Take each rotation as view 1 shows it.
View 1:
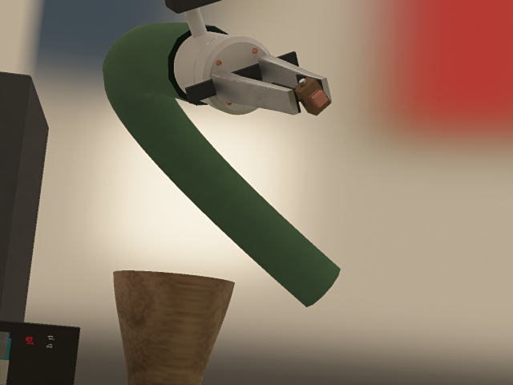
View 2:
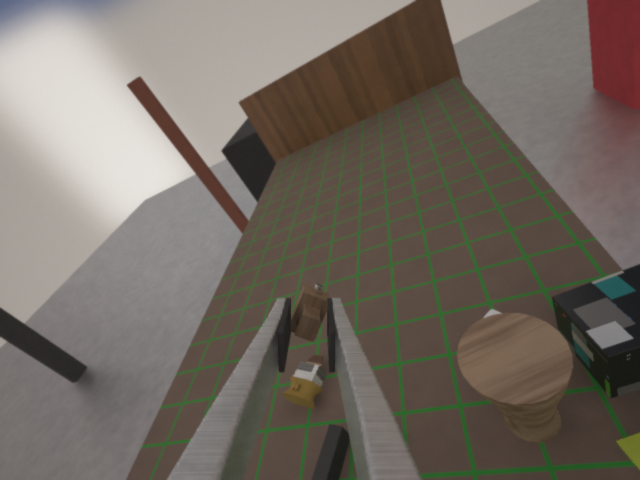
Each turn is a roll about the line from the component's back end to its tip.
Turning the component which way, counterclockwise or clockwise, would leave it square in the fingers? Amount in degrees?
clockwise, 22°
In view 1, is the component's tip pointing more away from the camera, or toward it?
toward
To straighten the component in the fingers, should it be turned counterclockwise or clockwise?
clockwise
